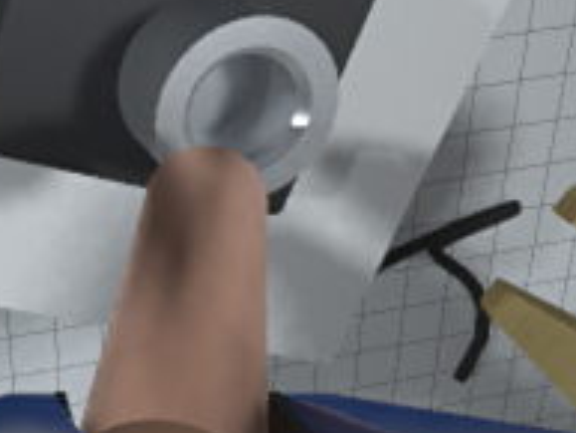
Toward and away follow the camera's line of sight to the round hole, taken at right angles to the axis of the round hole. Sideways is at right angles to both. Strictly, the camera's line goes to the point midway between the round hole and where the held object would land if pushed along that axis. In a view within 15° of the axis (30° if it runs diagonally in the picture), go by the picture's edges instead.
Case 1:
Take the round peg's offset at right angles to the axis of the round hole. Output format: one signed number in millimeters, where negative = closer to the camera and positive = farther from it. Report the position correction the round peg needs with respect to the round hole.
3.5
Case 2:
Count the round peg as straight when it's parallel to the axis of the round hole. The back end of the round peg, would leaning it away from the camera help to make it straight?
Yes
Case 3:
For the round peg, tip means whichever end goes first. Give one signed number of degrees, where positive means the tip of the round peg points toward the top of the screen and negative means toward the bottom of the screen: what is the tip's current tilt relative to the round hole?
16
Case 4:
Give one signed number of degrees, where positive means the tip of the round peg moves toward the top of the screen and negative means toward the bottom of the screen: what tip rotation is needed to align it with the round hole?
-16
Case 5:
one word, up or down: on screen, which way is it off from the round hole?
down
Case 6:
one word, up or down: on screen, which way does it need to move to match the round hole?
up
